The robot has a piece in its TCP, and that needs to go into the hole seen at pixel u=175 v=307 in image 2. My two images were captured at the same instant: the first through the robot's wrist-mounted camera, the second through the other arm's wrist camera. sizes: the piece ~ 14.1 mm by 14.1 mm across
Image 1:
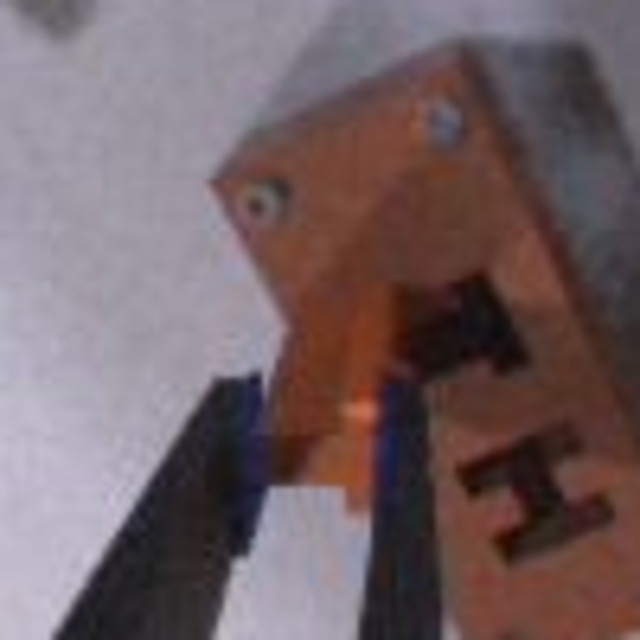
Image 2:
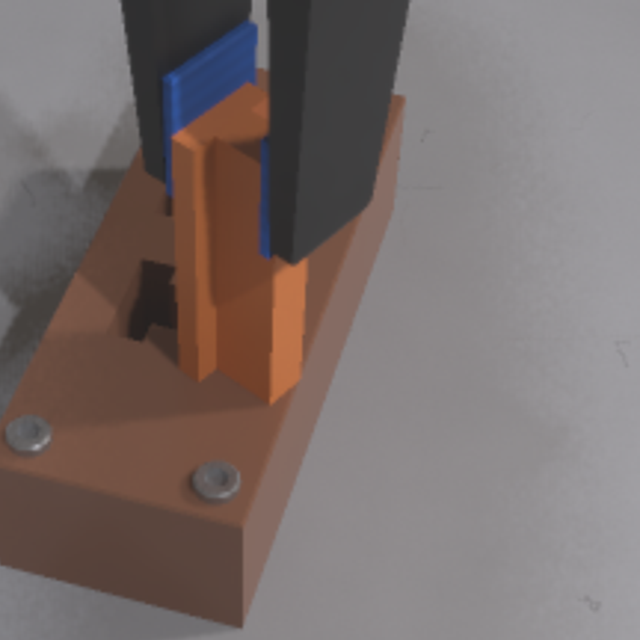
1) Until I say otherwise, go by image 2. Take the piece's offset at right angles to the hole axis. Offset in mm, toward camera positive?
12.1 mm
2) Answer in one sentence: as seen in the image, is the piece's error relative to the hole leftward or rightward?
Its error is rightward.
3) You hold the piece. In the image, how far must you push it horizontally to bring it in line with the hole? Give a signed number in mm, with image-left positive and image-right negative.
+10.6 mm
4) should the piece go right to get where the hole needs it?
no
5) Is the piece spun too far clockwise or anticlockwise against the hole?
clockwise
